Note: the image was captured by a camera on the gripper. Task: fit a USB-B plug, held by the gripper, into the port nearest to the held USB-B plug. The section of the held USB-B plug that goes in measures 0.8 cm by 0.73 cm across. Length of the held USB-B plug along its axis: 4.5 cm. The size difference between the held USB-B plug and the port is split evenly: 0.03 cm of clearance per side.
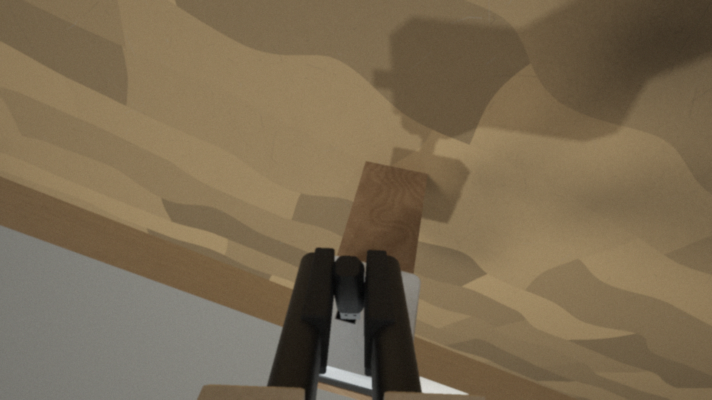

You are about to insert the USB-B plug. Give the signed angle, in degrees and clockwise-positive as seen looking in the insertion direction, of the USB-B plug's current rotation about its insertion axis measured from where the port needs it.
-12°

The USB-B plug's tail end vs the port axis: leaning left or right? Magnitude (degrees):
3° left

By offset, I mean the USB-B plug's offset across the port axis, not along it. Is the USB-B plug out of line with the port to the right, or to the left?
right

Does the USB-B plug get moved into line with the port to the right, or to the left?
left

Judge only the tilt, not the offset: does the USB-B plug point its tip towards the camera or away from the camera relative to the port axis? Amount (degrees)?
2° away

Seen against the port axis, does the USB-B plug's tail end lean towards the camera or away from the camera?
Towards

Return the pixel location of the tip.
(351, 310)

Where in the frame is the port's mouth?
(347, 312)

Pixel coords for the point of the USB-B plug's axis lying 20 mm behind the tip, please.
(349, 293)

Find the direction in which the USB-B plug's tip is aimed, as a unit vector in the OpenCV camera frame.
[0.01, 0.58, 0.81]

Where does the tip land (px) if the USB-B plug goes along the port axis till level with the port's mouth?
(350, 313)
